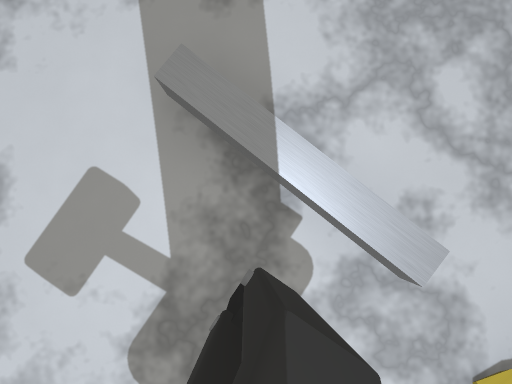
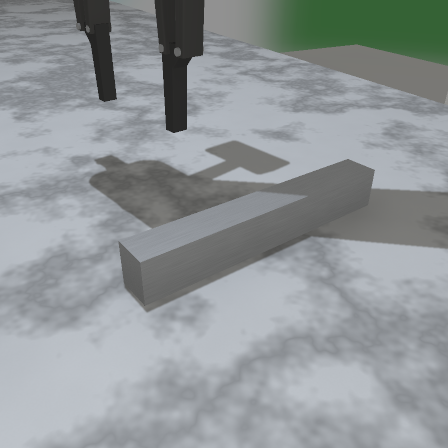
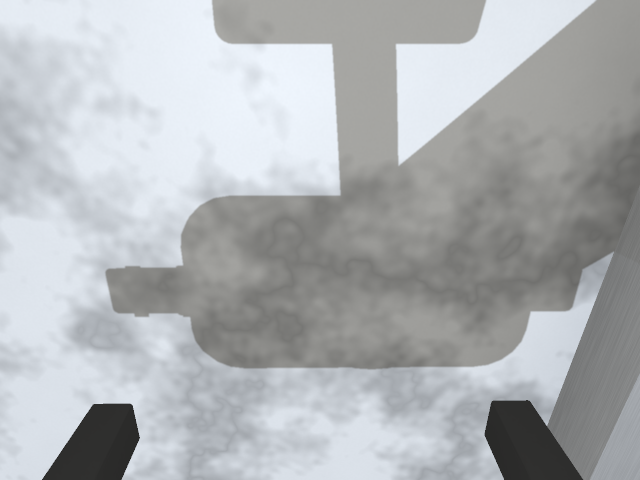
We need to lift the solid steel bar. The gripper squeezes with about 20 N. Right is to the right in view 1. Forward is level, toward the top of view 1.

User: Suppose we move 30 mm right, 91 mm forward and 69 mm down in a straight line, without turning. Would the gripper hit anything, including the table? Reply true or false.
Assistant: true
